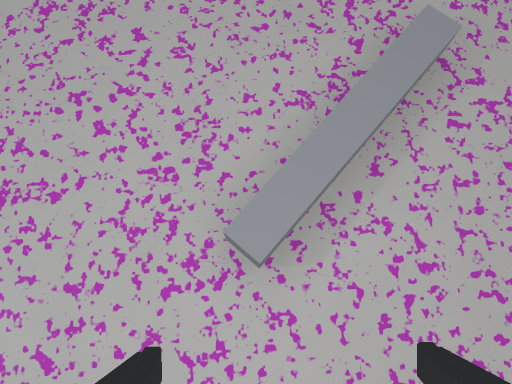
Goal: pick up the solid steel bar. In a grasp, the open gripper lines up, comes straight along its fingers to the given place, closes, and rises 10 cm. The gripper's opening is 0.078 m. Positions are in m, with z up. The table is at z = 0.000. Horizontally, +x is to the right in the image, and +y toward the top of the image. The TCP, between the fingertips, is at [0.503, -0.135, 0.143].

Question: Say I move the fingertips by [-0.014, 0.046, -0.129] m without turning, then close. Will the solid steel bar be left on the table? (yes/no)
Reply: yes

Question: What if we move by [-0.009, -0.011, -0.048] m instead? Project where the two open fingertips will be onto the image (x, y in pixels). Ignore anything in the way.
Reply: [165, 375] and [352, 372]
